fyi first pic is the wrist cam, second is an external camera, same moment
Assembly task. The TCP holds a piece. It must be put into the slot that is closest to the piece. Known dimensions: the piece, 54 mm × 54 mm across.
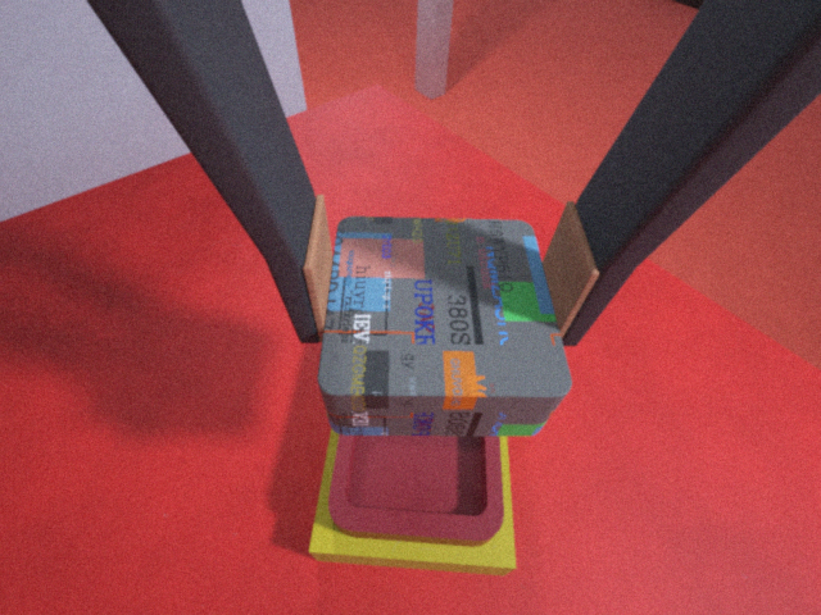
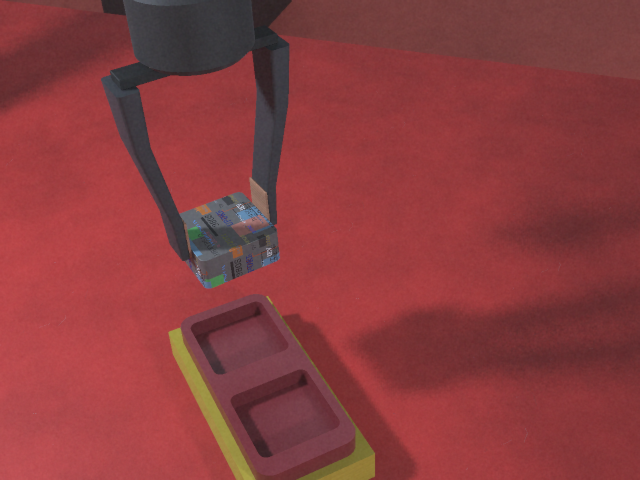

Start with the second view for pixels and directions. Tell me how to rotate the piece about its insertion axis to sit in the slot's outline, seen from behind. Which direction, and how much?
Clockwise, 4 degrees
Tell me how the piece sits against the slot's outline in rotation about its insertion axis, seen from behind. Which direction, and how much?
Counterclockwise, 4 degrees
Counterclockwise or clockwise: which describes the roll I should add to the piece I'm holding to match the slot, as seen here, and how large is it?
Clockwise, 4°.
